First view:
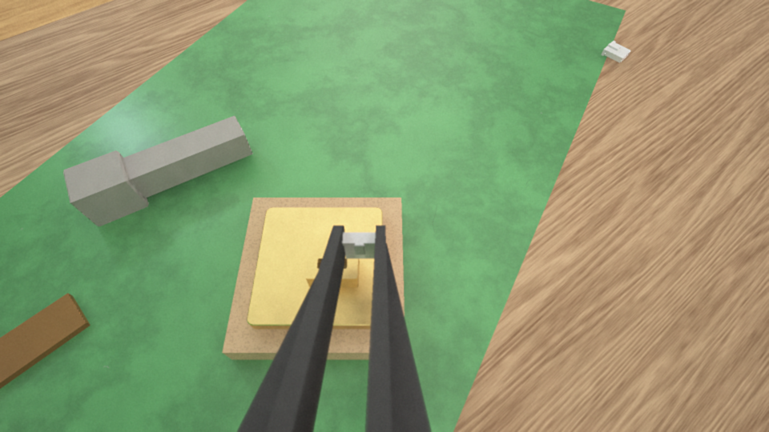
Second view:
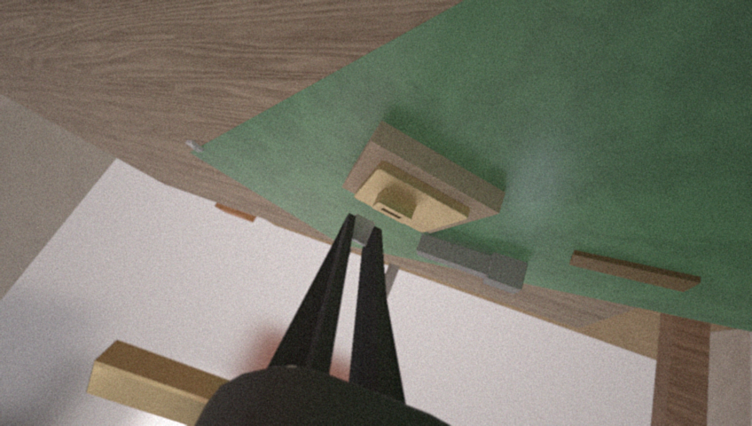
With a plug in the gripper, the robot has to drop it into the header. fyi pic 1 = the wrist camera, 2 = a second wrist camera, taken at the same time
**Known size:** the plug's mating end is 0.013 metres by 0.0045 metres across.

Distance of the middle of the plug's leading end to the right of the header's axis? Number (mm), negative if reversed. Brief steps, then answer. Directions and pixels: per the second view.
Leading end at (365, 218), header at (391, 213)
Gap along the axis ≈ 11.0 mm
Pushed straight in, it lands at (372, 203)
Its miss has a component of 21.3 px left
Scale that way ≈ 1.6 px/mm
Offset = 21.3 / 1.6 = 13.3 mm
So: -13.3
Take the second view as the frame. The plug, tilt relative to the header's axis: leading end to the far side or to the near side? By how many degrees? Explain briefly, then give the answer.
If it were straight, the plug would be seen about 74° from end-on
It's seen about 74° from end-on
Its tail end leans 74 - 74 = 0°
So: 0°
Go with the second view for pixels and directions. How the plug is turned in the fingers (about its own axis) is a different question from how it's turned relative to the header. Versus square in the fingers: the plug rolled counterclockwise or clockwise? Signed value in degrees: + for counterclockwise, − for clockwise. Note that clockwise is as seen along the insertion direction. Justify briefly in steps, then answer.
Across its leading end, its midline runs from (355, 213) to (374, 223)
Square in the fingers, that would run from (355, 213) to (374, 223)
So it's rolled about 0°
So: 0
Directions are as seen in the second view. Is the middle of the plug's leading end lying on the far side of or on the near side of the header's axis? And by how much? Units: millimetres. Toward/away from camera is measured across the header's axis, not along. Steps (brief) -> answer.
The second view: leading end at (365, 218), header at (391, 213)
The first view: leading end at (361, 254), header at (332, 263)
Let g be the gap along the axis, d the offset away from the second view's camera, and s the offset to the right in the second view
s ≈ -13.3 mm
In the second view it looks 9.1 mm out along the axis: 0.95 g + 0.32 d + 0.01 s = 9.1
In the first view it looks 0.6 mm out along the axis: 0.44 g + 0.89 d + 0.08 s = 0.6
Solving: g = 10.9 mm, d = -3.5 mm
So: Near side, 3.5 mm
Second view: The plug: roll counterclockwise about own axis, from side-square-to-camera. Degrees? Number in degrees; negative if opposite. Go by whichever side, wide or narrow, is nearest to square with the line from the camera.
-9
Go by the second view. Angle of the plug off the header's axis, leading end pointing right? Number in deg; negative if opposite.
0
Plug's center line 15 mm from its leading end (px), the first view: (359, 237)
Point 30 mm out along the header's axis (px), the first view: (324, 231)
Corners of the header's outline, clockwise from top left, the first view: (317, 258), (347, 258), (346, 268), (316, 268)
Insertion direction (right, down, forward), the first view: [0.00, 0.53, 0.85]
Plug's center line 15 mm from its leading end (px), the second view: (355, 240)
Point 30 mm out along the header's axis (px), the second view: (372, 257)
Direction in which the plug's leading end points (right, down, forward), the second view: [0.39, -0.87, 0.30]
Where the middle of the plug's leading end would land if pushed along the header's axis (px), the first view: (362, 265)
